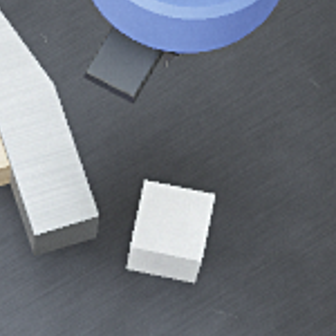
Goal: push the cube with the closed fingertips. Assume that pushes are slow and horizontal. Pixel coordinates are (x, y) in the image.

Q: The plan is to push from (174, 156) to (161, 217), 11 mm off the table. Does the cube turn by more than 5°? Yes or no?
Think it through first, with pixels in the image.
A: In the image, it goes mostly down.
The center of mass is at (170, 232).
The push's line passes left of the center of mass.
Pushing down, left of the center of mass, turns it counterclockwise.
Answer: Yes
